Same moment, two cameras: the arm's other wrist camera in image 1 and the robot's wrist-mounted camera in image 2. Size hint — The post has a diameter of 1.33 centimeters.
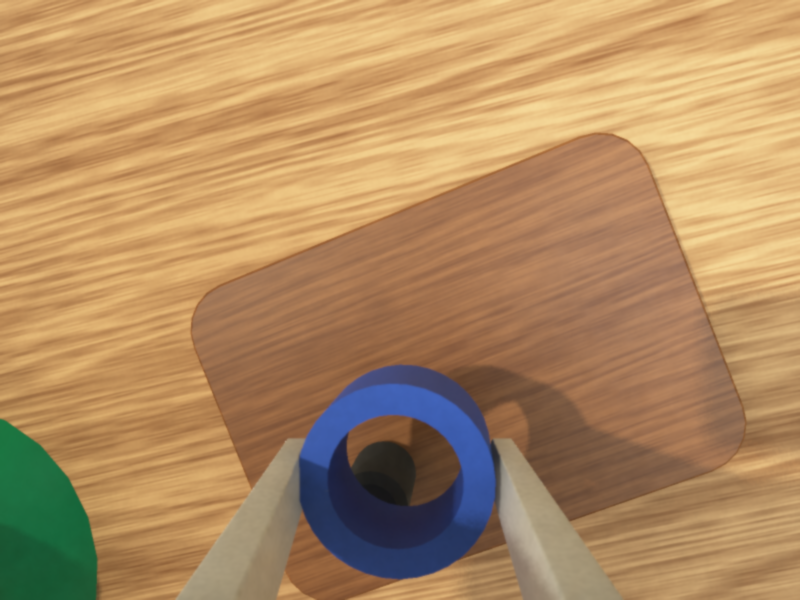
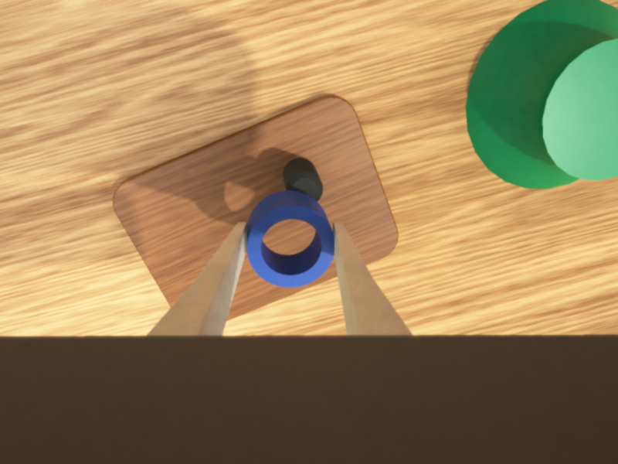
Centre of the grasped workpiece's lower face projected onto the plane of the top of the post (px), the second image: [287, 224]
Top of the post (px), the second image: [305, 191]
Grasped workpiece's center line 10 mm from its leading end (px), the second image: [290, 240]
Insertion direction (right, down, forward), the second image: [-0.11, -0.37, 0.92]
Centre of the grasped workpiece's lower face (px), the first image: [404, 448]
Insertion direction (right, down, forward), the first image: [0.09, -0.05, 0.99]
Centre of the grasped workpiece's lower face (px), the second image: [288, 229]
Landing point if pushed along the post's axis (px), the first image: [406, 441]
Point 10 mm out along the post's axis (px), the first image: [361, 533]

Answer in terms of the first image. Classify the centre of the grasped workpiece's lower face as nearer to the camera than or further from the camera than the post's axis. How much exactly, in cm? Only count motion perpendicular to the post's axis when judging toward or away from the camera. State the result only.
1.40 cm nearer

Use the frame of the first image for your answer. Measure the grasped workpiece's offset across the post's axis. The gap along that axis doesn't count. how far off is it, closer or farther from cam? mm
closer, 14.0 mm
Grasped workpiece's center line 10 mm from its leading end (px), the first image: [399, 467]

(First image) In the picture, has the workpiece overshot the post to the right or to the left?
It has overshot to the right.

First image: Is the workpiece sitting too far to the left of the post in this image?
No
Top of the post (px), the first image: [370, 511]
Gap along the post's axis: 0.43 cm
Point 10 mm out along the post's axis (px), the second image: [308, 200]
